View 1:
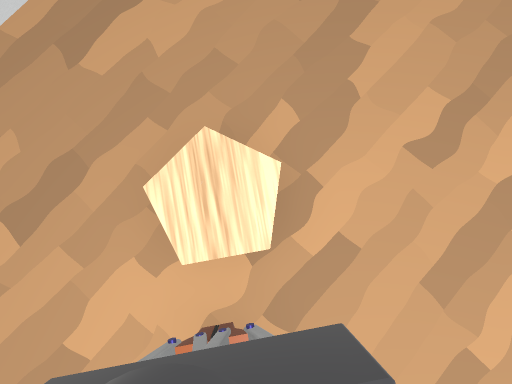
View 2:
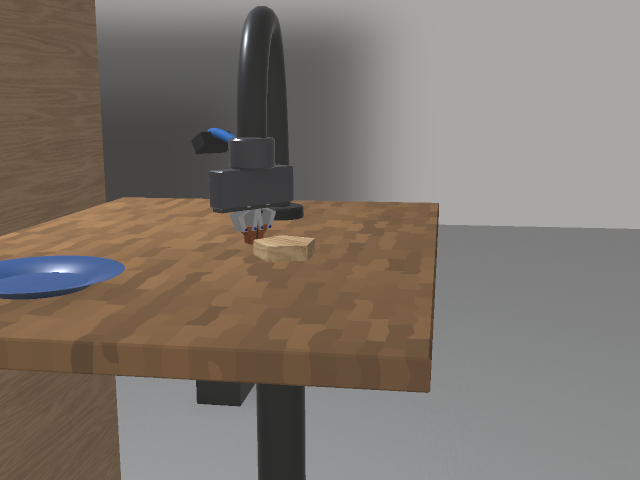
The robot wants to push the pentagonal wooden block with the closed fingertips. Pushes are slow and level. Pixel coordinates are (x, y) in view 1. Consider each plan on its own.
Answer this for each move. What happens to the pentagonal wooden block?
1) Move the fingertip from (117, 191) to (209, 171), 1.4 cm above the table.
It slides, and turns clockwise by about 30° (seen from above).
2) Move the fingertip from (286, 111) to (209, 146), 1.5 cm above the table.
It slides, and turns counterclockwise by about 30° (seen from above).
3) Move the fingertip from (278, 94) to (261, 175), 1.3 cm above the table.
It slides, and turns clockwise by about 15° (seen from above).
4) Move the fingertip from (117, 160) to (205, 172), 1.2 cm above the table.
It slides, and turns clockwise by about 25° (seen from above).
